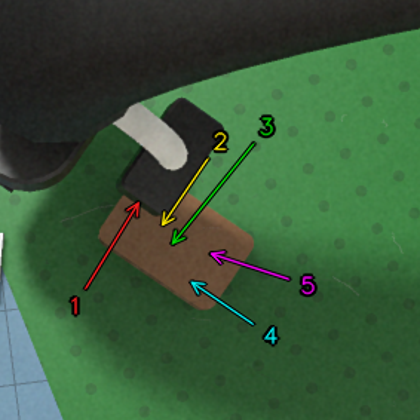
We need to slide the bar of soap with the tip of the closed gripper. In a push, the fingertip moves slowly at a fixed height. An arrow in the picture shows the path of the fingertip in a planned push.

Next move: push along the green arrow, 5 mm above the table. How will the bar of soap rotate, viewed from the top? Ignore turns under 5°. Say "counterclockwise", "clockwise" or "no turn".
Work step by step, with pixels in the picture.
The push goes from (253, 143) to (172, 243).
In the picture, it goes mostly down.
The center of mass is at (174, 240).
The push's line passes through the center of mass.
Pushing down, through the center of mass, slides it with almost no turn.
Answer: no turn
